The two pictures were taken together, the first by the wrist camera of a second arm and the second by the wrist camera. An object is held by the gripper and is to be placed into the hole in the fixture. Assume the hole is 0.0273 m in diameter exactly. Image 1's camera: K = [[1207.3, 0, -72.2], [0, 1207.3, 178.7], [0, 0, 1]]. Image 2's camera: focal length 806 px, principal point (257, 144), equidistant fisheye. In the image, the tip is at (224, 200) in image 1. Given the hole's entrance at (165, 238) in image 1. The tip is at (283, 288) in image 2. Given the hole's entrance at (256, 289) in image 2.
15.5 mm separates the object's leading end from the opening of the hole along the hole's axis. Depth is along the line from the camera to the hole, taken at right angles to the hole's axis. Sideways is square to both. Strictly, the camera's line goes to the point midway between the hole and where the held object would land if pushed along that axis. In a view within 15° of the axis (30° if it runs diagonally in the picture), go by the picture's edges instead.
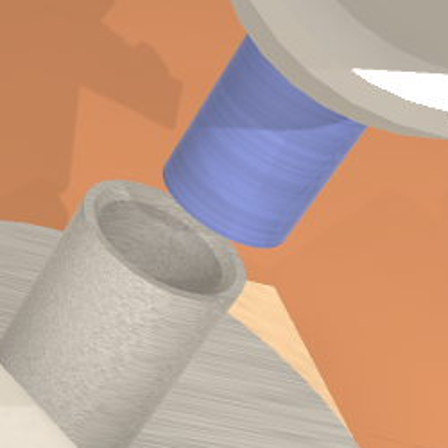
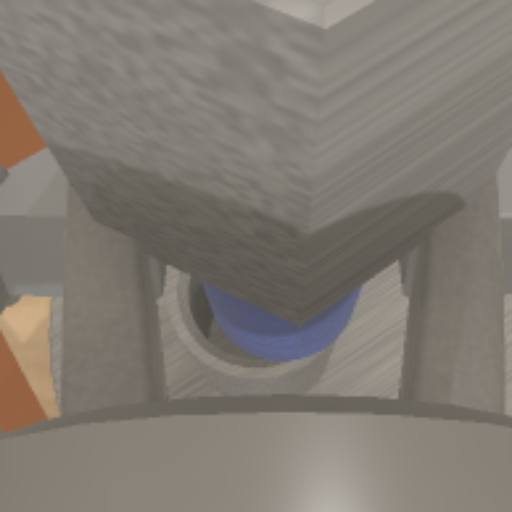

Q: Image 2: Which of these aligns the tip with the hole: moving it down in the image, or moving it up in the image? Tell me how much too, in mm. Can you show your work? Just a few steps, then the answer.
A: Tip at (283, 288), hole at (256, 289)
Gap along the axis ≈ 15.5 mm
Pushed straight in, it lands at (283, 308)
Its miss has a component of 19.5 px down in the image
Scale that way ≈ 4.93 px/mm
Offset = 19.5 / 4.93 = 4.0 mm
So: up, 4.0 mm
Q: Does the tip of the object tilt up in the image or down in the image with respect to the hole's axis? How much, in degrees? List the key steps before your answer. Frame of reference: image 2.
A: Tip at (283, 288)
50 mm back along its center line: (282, 180)
If it were straight, that would be at (282, 180)
The difference has a component of 0.0 px up in the image
At about 7.81 px/mm, that's 0.0 / 7.81 = 0.0 mm
Its tail end leans asin(0.0 / 50) = 0° that way
So: 0 degrees
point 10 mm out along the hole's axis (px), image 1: (190, 200)
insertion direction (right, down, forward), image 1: [-0.38, 0.76, 0.53]
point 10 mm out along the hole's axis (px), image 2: (254, 276)
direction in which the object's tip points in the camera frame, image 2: [0.03, 0.42, 0.91]
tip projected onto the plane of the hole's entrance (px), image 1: (183, 261)
